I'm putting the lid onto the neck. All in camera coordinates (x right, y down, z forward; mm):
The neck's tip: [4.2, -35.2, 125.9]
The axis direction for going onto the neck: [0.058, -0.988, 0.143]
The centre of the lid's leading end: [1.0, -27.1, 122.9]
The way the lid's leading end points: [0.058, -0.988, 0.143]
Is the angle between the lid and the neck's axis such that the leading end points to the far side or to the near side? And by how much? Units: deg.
0.0 degrees
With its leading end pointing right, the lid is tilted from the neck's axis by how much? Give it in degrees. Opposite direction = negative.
0.0
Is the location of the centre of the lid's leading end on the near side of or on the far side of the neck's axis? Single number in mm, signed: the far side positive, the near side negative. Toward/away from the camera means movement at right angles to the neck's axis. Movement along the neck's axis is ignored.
-1.8
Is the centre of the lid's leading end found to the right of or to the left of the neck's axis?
left
